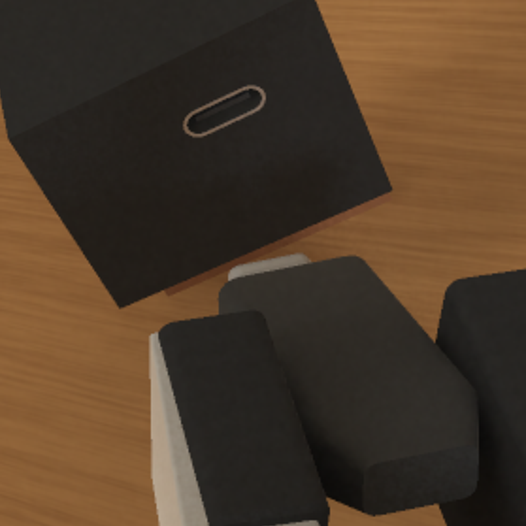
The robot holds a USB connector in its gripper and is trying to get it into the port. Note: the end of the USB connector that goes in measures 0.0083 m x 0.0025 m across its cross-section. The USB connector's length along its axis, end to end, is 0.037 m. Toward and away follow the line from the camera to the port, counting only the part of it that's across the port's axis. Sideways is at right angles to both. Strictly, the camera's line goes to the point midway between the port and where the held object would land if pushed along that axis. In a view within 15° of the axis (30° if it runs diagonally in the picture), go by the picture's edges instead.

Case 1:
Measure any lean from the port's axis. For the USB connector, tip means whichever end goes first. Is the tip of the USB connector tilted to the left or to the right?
The tip is tilted to the left.
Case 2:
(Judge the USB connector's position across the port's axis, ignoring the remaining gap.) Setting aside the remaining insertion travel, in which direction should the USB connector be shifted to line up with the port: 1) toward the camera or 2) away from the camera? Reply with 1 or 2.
2
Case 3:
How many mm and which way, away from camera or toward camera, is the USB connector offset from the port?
5.0 mm toward the camera.
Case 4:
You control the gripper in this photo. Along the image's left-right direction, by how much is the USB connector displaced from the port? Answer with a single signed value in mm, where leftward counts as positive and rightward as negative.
+1.1 mm
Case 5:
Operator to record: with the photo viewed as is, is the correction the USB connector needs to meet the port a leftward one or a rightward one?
Rightward
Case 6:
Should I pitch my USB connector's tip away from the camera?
No.
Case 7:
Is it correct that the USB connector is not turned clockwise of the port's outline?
No
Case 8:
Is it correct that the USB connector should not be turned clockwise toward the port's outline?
Yes
